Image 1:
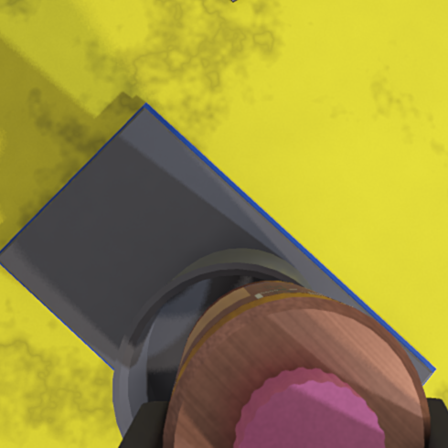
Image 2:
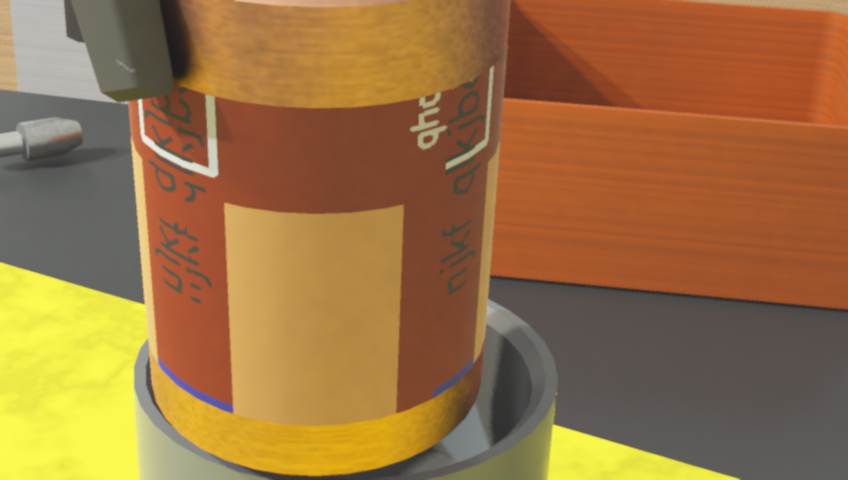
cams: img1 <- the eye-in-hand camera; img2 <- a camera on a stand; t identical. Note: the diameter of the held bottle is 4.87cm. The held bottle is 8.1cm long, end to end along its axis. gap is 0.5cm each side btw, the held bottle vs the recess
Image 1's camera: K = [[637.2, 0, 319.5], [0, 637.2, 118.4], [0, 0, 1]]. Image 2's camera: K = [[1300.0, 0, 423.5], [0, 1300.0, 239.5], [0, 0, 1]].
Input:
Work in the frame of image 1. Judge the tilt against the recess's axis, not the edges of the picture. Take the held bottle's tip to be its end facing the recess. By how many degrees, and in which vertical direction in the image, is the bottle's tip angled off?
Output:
4° down
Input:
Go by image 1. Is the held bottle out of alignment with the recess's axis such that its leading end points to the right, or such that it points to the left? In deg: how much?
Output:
left, 4°
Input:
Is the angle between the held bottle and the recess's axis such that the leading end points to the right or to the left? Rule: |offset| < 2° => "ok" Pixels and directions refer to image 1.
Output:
left
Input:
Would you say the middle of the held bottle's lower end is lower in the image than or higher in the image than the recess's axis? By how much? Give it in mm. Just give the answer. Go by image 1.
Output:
higher, 3.9 mm
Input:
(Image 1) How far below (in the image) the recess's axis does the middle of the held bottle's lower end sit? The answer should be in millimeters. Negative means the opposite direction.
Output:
-3.9
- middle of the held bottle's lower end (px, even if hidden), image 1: x=268, y=368
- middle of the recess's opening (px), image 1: x=231, y=381
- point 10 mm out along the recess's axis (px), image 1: x=230, y=391
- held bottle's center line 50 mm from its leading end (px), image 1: x=289, y=412
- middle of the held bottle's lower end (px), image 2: x=318, y=377
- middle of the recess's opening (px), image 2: x=347, y=362
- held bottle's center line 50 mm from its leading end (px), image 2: x=317, y=68
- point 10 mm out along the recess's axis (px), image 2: x=348, y=306
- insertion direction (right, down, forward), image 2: [-0.04, 0.91, 0.42]
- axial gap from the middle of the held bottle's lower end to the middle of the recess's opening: 3.3 mm
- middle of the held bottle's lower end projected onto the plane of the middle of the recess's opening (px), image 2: x=318, y=396
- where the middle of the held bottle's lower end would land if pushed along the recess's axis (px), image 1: x=268, y=366
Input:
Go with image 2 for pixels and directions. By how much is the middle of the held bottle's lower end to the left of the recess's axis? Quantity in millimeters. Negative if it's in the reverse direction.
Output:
+4.5
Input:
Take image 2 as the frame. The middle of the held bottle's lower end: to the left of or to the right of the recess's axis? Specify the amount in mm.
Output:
left, 4.5 mm
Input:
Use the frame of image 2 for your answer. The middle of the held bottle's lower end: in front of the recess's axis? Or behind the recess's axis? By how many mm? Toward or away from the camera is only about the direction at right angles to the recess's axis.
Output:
in front, 10.1 mm
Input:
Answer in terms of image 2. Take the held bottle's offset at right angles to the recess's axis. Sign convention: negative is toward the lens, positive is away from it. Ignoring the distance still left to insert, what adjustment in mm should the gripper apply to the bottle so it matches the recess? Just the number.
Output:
10.1
